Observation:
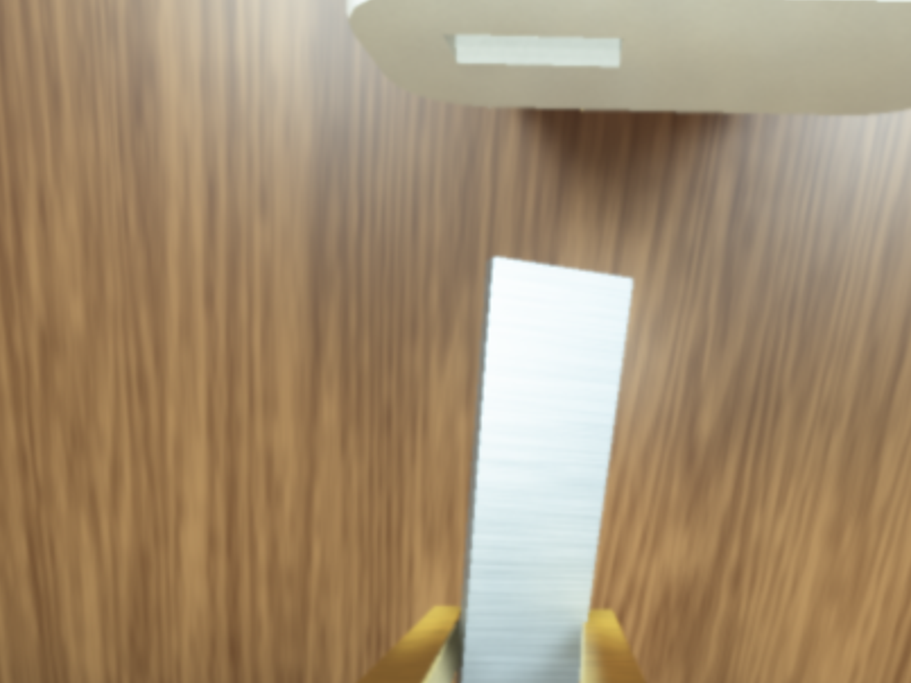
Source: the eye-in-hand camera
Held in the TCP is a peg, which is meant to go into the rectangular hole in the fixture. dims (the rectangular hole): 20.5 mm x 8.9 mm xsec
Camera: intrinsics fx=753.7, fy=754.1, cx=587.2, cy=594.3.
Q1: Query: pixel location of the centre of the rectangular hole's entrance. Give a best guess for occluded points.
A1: [535, 51]
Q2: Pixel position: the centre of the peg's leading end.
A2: [559, 269]
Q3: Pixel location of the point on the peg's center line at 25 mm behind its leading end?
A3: [539, 461]
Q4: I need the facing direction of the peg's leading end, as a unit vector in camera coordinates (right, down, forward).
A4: [0.12, -0.94, -0.32]
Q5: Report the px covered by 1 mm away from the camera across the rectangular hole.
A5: 3.1
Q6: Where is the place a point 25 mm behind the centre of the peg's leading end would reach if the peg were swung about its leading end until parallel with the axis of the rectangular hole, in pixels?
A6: [557, 463]
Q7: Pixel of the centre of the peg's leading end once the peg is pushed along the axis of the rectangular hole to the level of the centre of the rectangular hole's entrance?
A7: [561, 50]
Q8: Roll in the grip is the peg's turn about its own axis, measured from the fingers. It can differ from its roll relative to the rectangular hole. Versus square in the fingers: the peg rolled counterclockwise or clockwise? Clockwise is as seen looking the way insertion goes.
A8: clockwise
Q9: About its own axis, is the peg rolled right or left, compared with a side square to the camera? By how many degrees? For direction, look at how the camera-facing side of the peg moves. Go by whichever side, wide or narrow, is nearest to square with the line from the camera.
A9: 13° right
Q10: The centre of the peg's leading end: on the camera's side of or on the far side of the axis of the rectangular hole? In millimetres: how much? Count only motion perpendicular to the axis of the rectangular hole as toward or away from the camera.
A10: 0.8 mm to the camera's side
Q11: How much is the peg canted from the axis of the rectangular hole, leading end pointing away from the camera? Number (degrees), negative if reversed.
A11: -1
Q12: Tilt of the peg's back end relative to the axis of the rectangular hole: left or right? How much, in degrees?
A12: 6° left
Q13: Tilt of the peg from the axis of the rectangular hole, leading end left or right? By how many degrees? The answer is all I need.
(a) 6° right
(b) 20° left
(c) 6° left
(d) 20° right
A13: a
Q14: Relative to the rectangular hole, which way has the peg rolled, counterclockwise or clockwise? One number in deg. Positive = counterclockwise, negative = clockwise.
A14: -16
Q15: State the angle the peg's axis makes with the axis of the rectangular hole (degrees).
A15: 6
